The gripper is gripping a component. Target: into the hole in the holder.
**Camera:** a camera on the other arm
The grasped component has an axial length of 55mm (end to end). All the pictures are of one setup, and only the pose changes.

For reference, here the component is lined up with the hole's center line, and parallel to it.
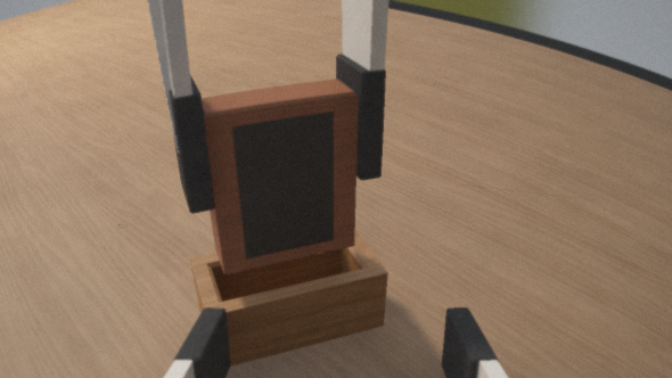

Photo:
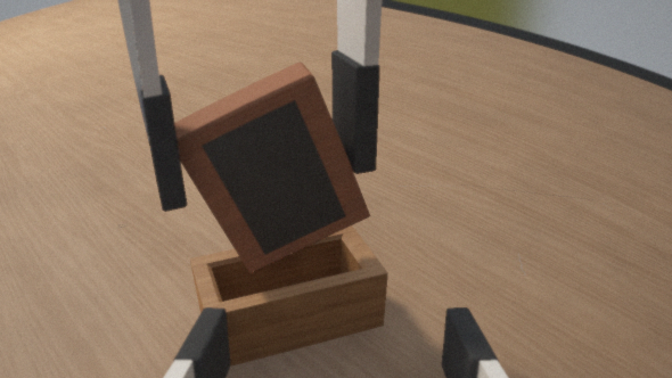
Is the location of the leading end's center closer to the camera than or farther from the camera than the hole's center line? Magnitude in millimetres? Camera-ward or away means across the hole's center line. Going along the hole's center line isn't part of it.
Farther, 5.8 mm
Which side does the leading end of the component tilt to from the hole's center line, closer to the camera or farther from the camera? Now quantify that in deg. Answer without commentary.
Farther, 5 degrees
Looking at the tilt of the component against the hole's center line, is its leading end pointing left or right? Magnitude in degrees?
Right, 20 degrees
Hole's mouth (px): (285, 265)

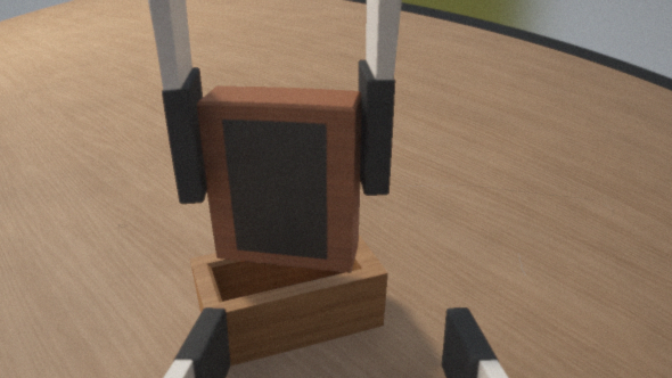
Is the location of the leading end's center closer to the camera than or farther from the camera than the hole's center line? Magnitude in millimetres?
Closer, 4.0 mm
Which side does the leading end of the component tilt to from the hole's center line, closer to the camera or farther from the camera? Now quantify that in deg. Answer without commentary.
0 degrees
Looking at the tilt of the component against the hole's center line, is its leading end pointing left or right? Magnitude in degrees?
0 degrees
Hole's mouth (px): (285, 265)

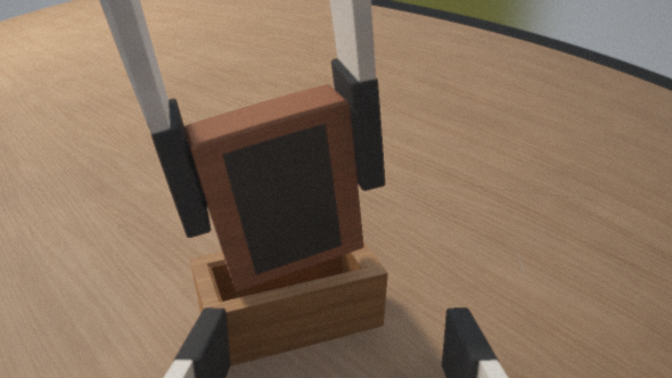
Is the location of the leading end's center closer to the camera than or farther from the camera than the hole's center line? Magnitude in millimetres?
Closer, 2.4 mm
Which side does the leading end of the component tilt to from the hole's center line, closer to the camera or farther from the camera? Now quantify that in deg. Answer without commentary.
Farther, 5 degrees
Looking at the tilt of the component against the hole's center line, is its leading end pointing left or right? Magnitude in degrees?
Right, 7 degrees
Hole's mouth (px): (285, 265)

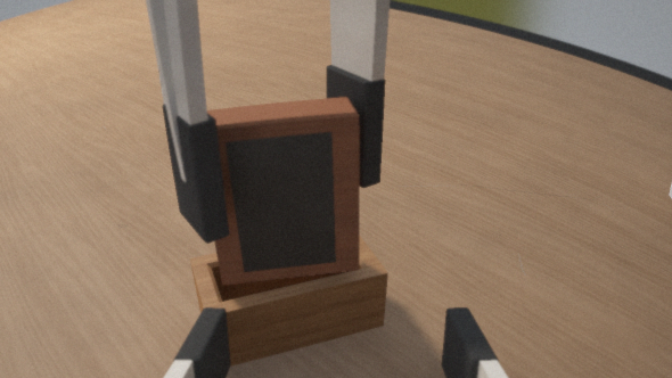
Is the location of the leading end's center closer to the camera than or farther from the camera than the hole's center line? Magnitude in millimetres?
Closer, 4.5 mm
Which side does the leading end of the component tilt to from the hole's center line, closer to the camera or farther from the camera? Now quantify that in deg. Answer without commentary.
Closer, 1 degree
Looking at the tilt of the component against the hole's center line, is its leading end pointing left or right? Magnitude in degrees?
Right, 1 degree
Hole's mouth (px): (285, 265)

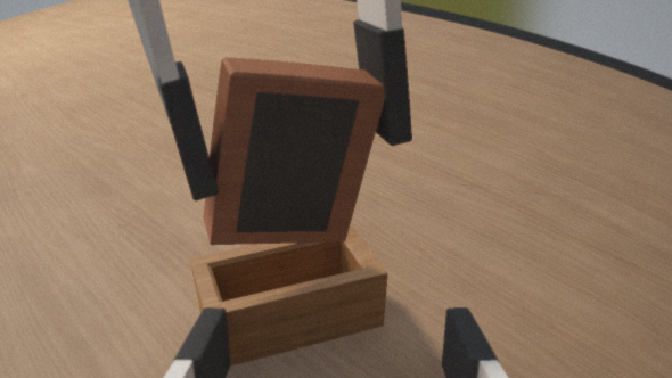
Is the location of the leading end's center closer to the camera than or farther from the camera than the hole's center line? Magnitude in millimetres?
Closer, 1.8 mm
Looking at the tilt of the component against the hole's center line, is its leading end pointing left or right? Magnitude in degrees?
Left, 12 degrees
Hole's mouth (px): (285, 265)

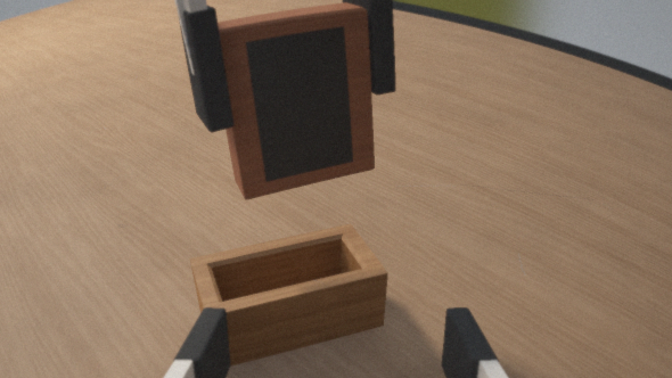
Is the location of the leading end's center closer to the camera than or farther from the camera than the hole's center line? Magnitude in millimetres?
Farther, 12.1 mm
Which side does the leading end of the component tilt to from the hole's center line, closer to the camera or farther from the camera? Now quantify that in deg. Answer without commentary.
Closer, 1 degree
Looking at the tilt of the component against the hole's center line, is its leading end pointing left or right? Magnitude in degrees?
Right, 4 degrees
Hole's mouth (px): (285, 265)

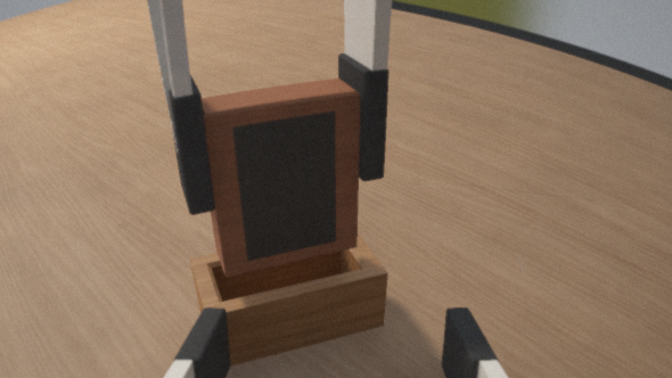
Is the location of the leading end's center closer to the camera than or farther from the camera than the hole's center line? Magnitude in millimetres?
Closer, 2.0 mm
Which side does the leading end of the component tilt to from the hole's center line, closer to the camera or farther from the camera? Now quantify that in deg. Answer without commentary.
0 degrees
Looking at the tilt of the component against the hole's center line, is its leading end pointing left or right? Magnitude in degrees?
0 degrees
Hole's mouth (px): (285, 265)
